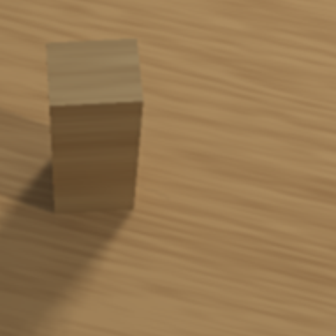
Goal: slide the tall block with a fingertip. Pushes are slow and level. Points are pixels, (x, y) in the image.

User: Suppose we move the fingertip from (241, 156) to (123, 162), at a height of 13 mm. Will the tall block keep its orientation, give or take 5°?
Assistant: Yes.
